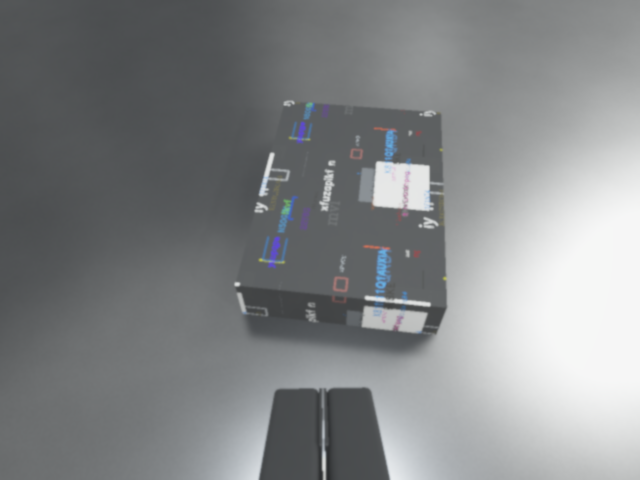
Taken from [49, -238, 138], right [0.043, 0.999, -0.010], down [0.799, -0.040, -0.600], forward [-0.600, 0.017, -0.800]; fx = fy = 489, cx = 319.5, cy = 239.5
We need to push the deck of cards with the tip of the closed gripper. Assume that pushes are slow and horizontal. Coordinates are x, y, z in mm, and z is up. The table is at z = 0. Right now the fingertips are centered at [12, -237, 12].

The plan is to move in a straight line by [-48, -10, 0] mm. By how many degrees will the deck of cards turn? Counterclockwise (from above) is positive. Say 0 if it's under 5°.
-8

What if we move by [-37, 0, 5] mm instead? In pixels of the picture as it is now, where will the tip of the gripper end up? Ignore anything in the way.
[317, 286]
